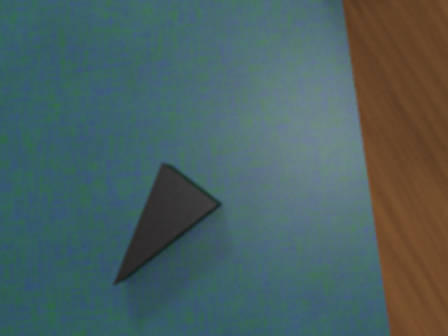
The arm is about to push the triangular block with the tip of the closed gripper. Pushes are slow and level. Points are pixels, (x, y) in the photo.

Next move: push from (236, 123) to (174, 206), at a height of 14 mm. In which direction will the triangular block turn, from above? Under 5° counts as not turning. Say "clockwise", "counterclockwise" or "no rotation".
no rotation
